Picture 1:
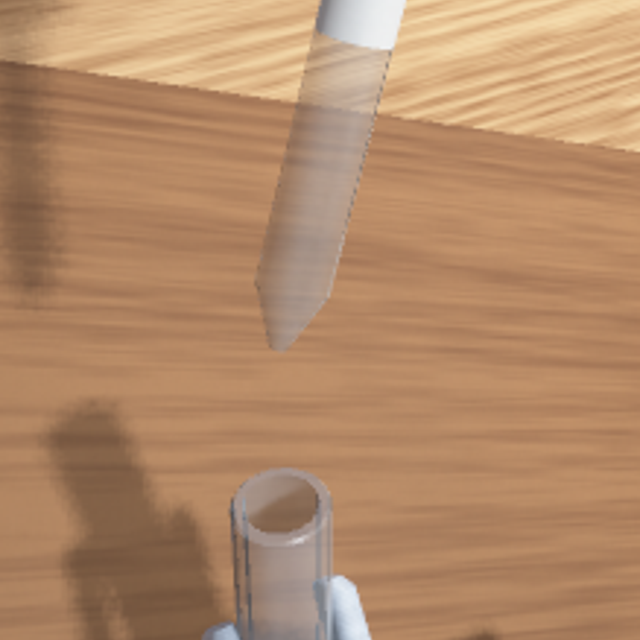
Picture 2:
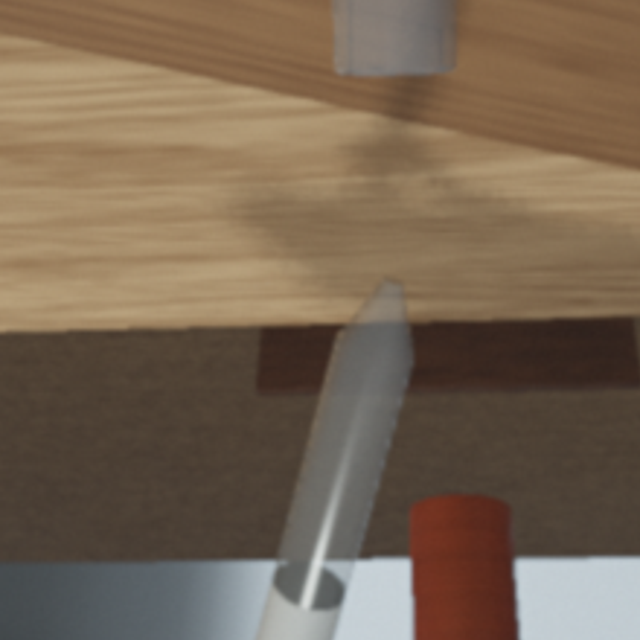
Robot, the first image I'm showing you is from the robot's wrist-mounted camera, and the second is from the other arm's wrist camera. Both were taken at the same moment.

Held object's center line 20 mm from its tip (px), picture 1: [315, 194]
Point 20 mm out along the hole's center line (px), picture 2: [400, 251]
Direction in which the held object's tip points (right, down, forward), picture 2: [0.26, -0.95, -0.17]
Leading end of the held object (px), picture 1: [277, 347]
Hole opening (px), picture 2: [396, 71]
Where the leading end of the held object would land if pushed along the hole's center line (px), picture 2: [388, 70]
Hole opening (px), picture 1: [281, 503]
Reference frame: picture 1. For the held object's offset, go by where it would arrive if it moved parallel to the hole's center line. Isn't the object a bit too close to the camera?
No
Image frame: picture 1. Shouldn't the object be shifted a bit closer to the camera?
Yes
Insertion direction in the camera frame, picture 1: [-0.03, 0.91, 0.42]
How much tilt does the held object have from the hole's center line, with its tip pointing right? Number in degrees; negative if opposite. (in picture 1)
-14
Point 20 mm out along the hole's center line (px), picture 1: [277, 380]
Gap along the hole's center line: 24 mm
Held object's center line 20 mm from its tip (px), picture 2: [349, 441]
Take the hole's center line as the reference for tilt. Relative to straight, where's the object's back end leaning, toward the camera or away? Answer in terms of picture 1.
It's leaning away from the camera.
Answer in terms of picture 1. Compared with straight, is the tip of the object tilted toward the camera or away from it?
The tip is tilted 9° toward the camera.
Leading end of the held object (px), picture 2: [393, 281]
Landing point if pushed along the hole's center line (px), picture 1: [282, 493]
